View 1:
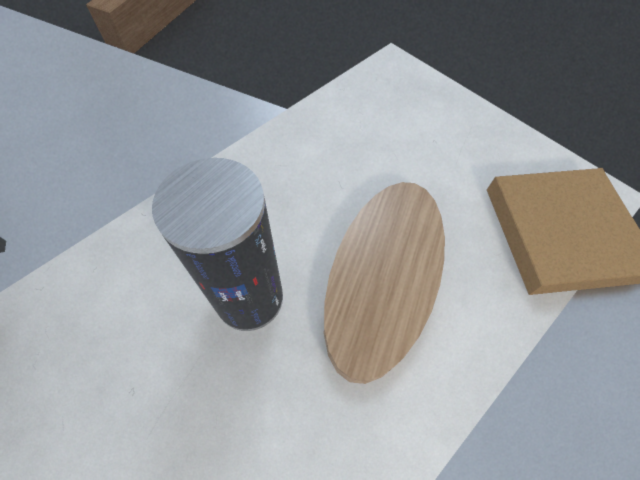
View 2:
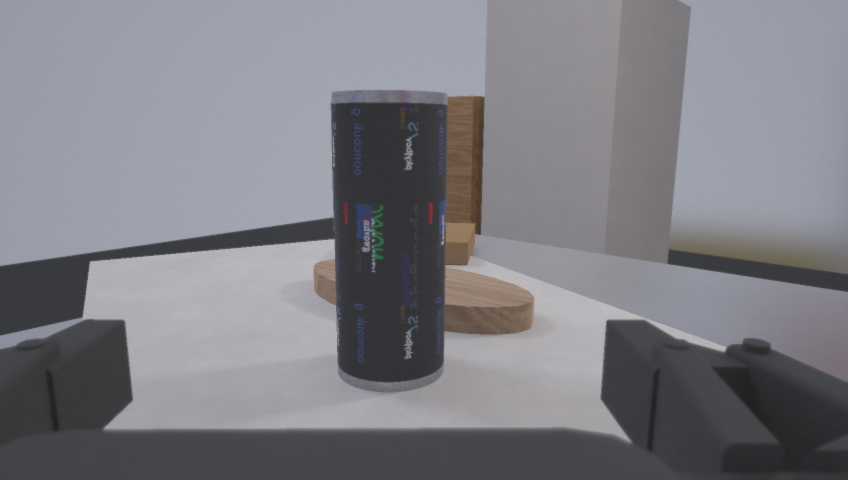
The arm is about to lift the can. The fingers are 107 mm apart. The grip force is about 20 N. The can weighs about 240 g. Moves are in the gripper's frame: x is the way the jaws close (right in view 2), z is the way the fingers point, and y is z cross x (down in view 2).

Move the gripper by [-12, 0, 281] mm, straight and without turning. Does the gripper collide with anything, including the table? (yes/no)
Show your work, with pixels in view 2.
Path of the gripper's tip: [368, 360] to [381, 201]
Height above the table: 67 mm to 67 mm
After 177 mm, the body of the gripper hits the can at [393, 268].
Answer: yes

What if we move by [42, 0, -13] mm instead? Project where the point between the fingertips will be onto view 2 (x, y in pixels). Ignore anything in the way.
[570, 387]

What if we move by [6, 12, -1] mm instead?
[392, 411]

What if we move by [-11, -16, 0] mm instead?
[316, 294]

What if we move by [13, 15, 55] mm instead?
[422, 336]
